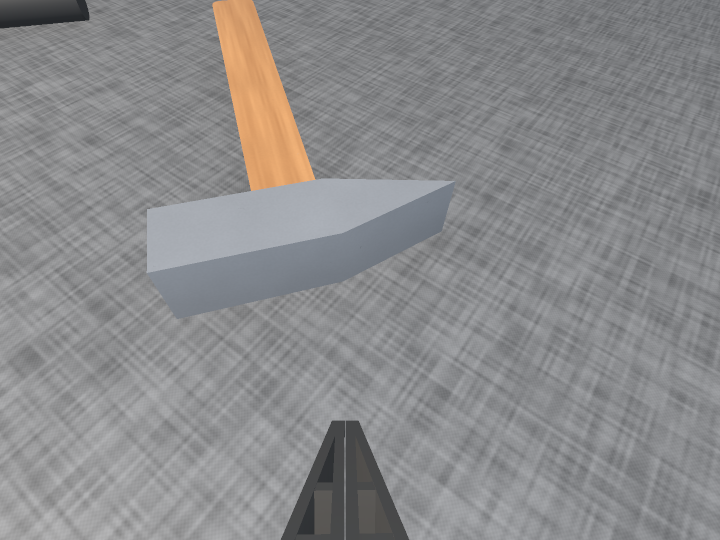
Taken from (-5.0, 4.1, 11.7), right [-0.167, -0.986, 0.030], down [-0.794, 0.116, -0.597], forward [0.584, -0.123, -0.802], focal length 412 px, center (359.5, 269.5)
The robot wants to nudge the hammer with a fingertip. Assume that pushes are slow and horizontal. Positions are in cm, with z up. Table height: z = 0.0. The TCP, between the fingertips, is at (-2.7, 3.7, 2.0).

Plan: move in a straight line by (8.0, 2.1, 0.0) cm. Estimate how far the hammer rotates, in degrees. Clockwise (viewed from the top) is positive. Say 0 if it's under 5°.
23

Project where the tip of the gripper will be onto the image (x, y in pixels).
(246, 203)

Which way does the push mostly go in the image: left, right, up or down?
up

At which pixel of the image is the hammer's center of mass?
(282, 220)

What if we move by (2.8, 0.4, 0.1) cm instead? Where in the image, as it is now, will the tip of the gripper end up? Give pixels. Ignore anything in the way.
(315, 336)

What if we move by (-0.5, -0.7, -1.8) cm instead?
(376, 478)
